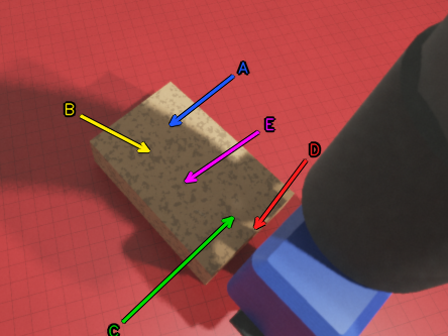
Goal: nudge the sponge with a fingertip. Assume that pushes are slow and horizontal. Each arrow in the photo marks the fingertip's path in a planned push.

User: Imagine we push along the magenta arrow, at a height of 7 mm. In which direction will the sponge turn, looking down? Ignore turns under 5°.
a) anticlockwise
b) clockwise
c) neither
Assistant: c
